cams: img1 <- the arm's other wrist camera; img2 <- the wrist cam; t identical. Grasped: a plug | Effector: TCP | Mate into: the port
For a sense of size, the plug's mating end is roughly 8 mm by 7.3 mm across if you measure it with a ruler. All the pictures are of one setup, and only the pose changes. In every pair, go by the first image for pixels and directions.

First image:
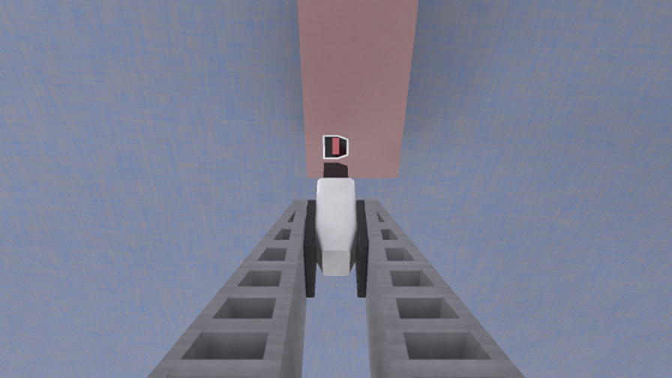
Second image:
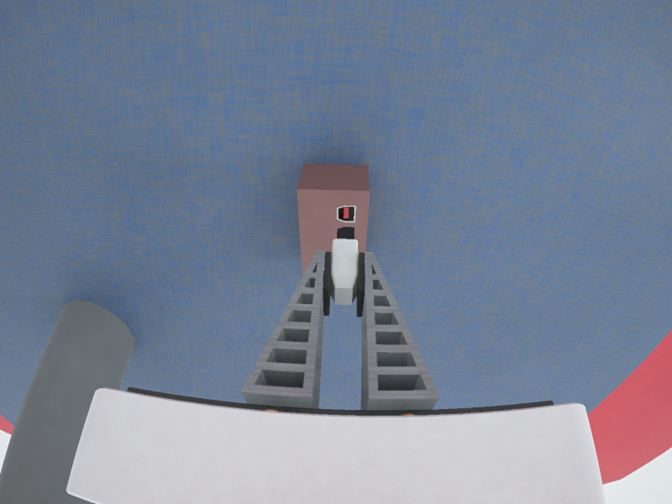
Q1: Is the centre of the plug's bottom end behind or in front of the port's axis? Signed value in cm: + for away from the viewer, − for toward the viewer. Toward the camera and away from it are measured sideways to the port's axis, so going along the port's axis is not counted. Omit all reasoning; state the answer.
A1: 0.0
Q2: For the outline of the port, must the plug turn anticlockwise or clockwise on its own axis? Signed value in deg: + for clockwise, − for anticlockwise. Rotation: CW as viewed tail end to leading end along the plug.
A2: 0
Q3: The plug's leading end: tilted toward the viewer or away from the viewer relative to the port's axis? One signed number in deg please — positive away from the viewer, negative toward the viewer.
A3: 0
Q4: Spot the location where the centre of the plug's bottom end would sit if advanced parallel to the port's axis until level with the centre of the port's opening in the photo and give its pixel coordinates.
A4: (335, 147)
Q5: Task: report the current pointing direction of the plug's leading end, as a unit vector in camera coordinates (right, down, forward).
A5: [0.00, -0.61, 0.80]

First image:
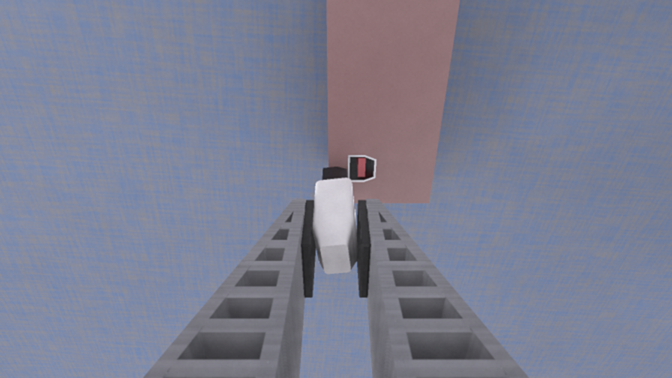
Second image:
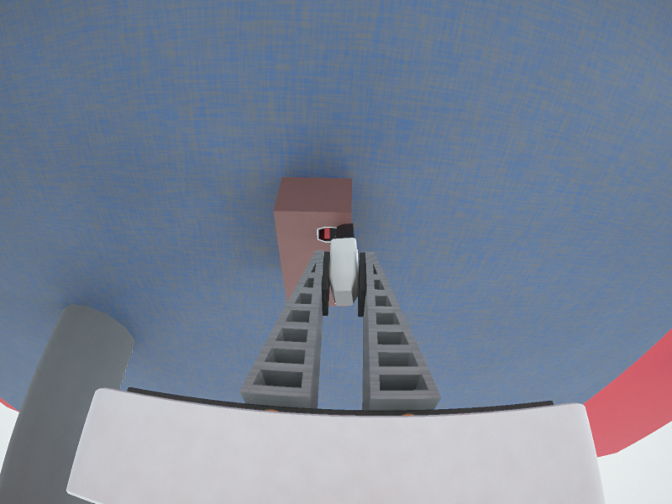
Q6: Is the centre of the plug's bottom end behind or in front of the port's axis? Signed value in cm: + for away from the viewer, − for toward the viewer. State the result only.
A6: 0.2
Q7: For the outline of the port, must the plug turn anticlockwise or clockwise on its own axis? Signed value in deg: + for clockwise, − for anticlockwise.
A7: 7
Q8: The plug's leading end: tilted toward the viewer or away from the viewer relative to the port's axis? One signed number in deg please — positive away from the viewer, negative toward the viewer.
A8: -1
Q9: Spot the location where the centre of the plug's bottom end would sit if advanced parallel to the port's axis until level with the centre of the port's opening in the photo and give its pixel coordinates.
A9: (336, 176)
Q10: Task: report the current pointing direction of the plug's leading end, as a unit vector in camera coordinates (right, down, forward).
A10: [0.00, -0.54, 0.84]

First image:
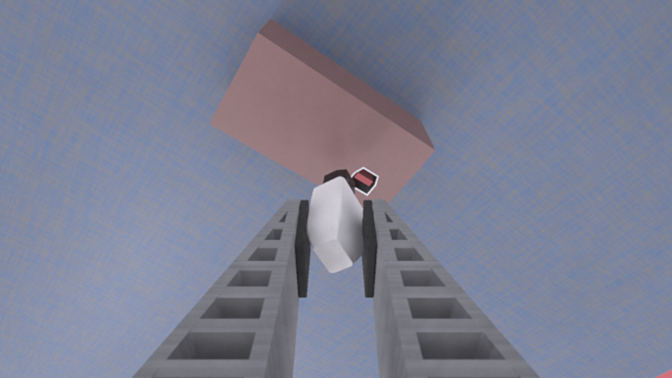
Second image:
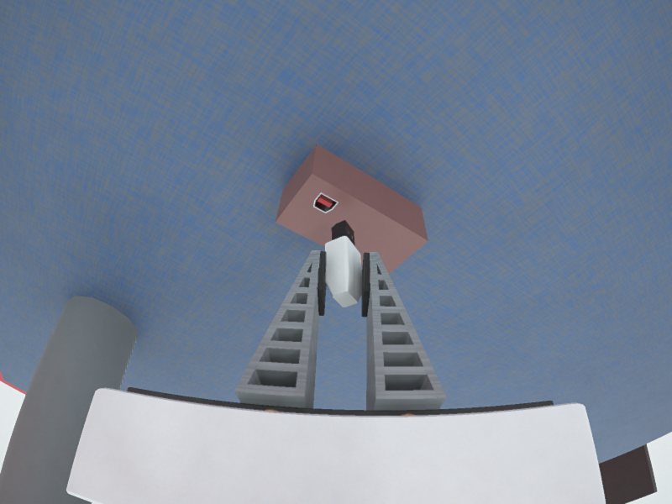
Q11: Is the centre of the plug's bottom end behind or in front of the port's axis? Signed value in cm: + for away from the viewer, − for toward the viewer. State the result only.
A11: -0.6
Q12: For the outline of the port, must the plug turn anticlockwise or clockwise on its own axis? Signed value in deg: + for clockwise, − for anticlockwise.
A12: -27
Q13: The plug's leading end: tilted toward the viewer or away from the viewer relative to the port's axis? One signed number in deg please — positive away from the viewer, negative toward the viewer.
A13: 2
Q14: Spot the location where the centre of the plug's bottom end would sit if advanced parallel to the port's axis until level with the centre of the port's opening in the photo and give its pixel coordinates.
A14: (340, 166)
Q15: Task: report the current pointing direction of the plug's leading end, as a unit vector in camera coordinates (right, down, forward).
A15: [0.06, -0.49, 0.87]
